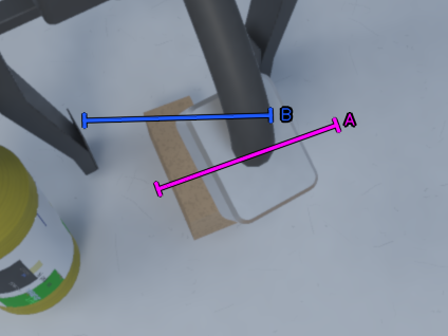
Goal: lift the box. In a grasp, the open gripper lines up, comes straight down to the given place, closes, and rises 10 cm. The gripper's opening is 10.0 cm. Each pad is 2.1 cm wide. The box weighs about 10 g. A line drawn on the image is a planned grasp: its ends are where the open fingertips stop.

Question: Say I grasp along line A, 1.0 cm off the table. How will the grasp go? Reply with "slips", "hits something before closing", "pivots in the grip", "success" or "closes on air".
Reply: success
